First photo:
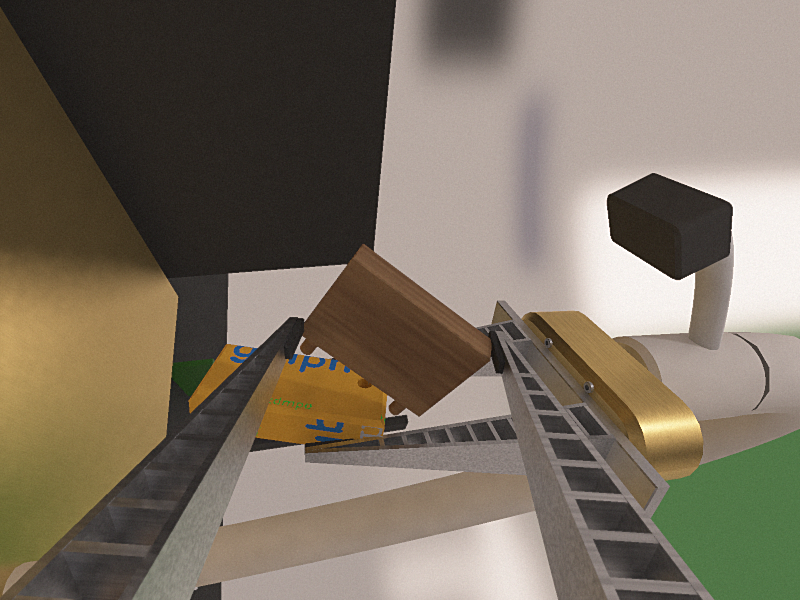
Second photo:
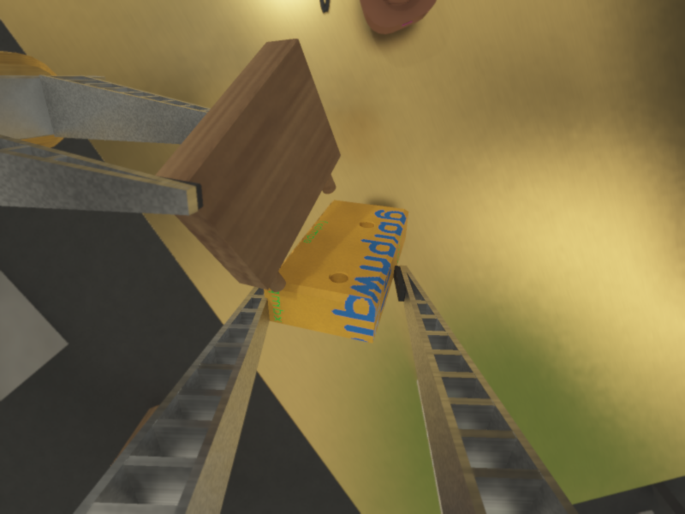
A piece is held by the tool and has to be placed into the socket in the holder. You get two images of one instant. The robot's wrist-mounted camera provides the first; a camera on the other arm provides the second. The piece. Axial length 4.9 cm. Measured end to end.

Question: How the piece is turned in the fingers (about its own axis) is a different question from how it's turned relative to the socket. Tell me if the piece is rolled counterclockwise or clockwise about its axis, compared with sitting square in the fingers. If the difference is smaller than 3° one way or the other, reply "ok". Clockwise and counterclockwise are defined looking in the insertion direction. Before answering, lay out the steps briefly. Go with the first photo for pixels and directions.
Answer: Across its leading end, its midline runs from x=300, y=346 to x=398, y=413
Square in the fingers, that would run from x=295, y=356 to x=400, y=402
So it's rolled about 14° clockwise
=> Clockwise
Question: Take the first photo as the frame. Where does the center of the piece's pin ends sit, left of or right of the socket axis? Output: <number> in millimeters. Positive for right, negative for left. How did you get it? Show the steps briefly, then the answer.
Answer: Leading end at x=350, y=380, socket at x=316, y=375
Gap along the axis ≈ 10.8 mm
Pushed straight in, it lands at x=347, y=402
Its miss has a component of 34.0 px right
Scale that way ≈ 2.52 px/mm
Offset = 34.0 / 2.52 = 13.5 mm
=> +13.5
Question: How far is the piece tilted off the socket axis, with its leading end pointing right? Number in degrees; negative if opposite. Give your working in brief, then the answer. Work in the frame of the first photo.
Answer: Leading end at x=350, y=380
30 mm back along its center line: x=394, y=335
If it were straight, that would be at x=359, y=312
The difference has a component of 35.9 px right
At about 2.93 px/mm, that's 35.9 / 2.93 = 12.3 mm
Its rear end leans asin(12.3 / 30) = 24° that way, so its leading end points left
=> -24
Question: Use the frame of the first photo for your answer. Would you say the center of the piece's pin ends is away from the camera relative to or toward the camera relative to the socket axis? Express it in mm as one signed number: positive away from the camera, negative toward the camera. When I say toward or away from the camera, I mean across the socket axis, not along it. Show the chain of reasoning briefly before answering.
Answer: The first photo: leading end at x=350, y=380, socket at x=316, y=375
The second photo: leading end at x=306, y=234, socket at x=354, y=247
Let g be the gap along the axis, d the offset away from the first photo's camera, and s the offset to the right in the first photo
s ≈ 13.5 mm
In the first photo it looks -1.2 mm out along the axis: 0.77 g + 0.63 d - 0.03 s = -1.2
In the second photo it looks -16.2 mm across the axis (right is positive): 0.99 d - 0.14 s = -16.2
Solving: g = 10.8 mm, d = -14.5 mm
=> -14.5
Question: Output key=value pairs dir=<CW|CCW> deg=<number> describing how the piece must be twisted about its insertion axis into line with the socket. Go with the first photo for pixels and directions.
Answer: dir=CCW deg=9
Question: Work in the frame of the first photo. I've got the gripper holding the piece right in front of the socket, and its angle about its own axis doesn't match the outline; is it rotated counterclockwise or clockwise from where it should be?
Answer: It's rotated 9° clockwise from where it should be.
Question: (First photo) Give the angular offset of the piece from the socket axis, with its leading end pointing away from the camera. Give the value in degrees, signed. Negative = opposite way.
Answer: +14
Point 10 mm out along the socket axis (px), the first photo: x=317, y=356
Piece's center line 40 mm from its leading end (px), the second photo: x=248, y=134
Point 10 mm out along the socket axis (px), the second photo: x=355, y=223
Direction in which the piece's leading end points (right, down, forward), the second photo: [0.29, 0.56, 0.78]
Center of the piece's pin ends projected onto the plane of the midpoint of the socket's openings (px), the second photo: x=307, y=262
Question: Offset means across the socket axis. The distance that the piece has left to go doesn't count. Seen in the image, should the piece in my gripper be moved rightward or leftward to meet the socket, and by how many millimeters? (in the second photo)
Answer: Rightward, 17.0 mm
